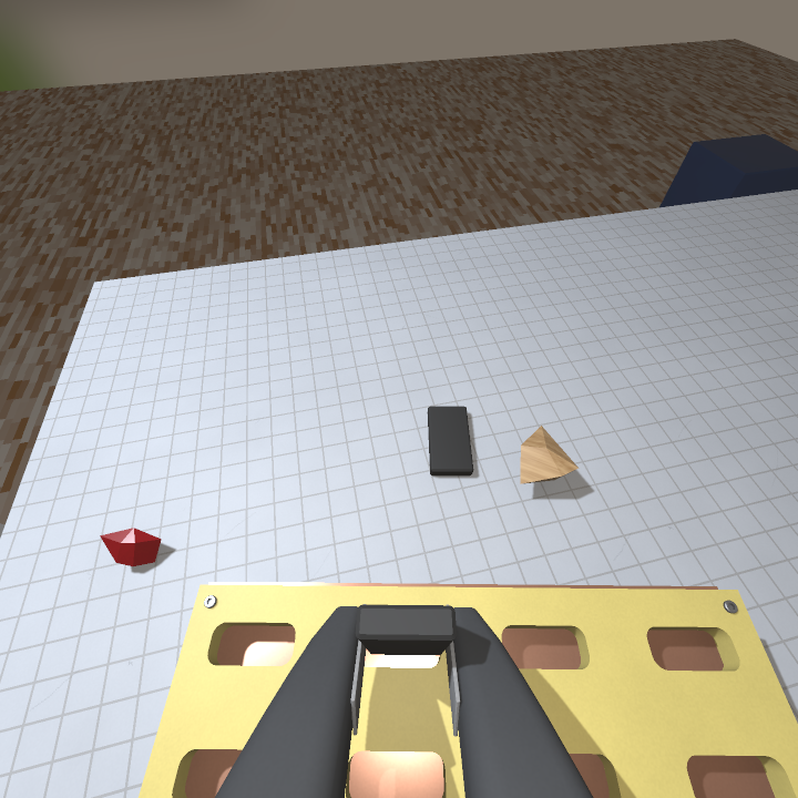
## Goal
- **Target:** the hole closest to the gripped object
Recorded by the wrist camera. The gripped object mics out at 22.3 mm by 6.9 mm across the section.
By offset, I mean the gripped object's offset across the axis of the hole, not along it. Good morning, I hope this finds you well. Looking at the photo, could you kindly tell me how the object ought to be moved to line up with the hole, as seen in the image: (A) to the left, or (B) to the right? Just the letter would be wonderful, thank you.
A

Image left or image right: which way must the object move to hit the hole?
Image left

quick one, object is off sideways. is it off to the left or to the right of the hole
to the right
